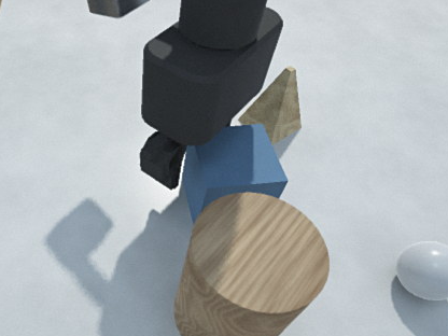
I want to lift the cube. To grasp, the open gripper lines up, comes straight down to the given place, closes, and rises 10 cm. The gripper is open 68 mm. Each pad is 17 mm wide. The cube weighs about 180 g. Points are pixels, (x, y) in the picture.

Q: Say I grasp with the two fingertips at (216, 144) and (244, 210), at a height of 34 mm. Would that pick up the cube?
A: Yes
